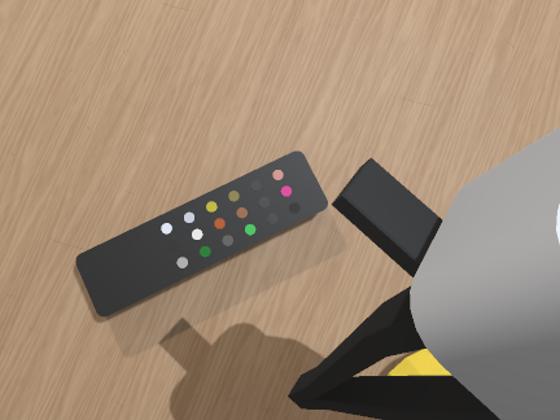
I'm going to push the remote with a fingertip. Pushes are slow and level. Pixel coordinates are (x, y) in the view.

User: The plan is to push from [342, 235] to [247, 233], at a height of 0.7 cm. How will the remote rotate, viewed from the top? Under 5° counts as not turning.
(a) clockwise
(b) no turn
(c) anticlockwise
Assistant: c
